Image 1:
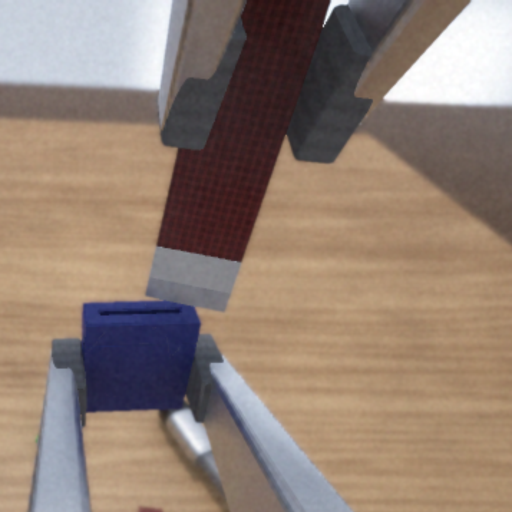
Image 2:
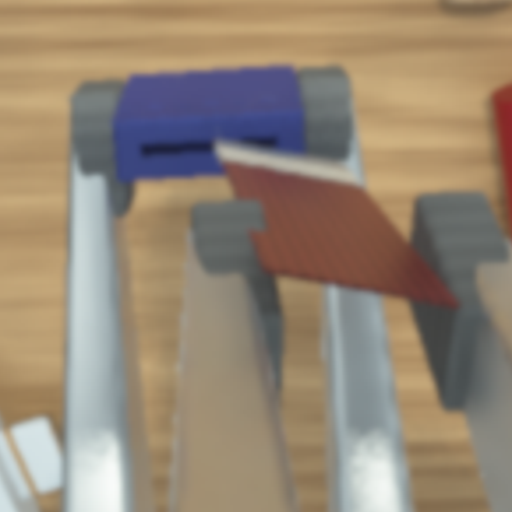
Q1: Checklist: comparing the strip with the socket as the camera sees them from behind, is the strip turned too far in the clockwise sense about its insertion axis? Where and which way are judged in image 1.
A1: Yes
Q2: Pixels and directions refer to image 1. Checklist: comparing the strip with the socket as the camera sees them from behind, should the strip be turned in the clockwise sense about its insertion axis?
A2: No
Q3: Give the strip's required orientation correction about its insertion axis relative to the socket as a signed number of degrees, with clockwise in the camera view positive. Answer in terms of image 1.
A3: -16.1°
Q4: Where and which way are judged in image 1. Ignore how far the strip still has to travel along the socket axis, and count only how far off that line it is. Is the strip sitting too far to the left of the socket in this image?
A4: No
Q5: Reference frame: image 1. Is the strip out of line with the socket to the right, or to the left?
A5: right
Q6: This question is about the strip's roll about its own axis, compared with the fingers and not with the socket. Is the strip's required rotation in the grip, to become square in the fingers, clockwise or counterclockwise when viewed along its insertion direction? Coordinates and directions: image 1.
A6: Counterclockwise
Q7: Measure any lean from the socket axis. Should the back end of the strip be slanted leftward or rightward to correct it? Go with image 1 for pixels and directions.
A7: It should be slanted leftward.
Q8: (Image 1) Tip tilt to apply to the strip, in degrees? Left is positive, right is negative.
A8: -4.5°
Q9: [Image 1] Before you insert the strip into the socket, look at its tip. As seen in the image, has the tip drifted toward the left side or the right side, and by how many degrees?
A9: The left side, 4.5 degrees
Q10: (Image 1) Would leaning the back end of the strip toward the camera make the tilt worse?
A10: No
